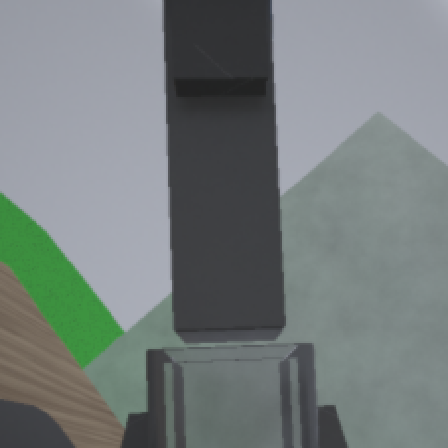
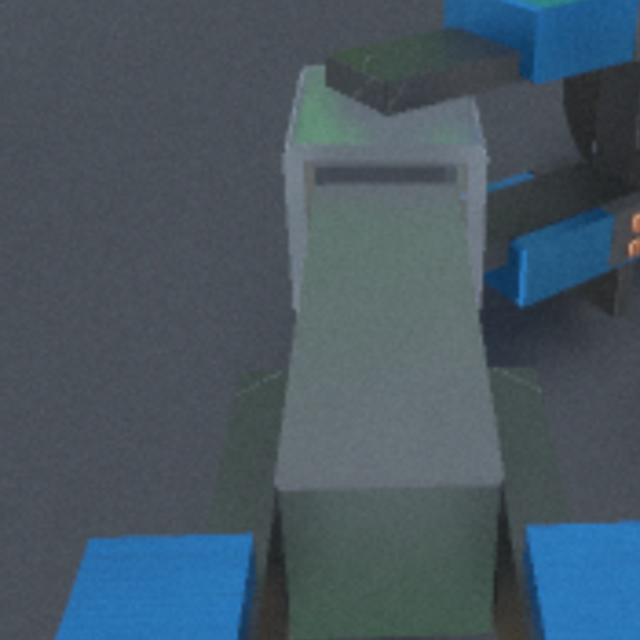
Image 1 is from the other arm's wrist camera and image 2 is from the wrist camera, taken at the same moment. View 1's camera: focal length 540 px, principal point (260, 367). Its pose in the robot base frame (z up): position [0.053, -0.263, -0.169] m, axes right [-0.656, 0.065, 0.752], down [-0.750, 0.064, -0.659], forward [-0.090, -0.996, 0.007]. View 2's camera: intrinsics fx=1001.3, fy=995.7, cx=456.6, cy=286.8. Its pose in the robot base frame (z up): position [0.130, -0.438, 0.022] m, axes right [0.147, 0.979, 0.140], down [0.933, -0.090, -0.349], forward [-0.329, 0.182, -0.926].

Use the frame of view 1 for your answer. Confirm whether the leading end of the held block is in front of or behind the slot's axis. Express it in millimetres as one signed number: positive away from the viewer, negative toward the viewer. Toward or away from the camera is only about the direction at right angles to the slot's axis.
0.0

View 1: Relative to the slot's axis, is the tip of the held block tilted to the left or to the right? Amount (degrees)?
0 deg

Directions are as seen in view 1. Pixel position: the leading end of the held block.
(230, 336)

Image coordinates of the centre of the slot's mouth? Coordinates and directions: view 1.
(230, 354)

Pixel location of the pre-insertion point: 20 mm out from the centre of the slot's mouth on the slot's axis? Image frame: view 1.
(228, 283)

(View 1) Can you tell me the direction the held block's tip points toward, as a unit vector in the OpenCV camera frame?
[0.04, 1.00, -0.07]

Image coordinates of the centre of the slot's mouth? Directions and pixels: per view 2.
(387, 234)

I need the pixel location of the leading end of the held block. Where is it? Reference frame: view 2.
(387, 245)

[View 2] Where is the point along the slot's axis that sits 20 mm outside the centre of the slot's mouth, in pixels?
(387, 282)

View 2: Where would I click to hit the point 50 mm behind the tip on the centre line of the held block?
(389, 389)

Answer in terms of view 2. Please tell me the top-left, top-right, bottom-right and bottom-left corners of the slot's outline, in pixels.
(313, 171), (458, 170), (454, 292), (320, 294)

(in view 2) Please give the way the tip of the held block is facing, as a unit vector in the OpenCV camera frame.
[-0.07, -0.51, 0.86]

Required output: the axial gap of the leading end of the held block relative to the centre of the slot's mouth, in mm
4.9 mm

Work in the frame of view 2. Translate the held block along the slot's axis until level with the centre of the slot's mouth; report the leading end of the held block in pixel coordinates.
(387, 234)

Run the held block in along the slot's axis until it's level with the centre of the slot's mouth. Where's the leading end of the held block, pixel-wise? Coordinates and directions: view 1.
(230, 354)

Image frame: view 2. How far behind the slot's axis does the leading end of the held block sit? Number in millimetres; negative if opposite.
0.0
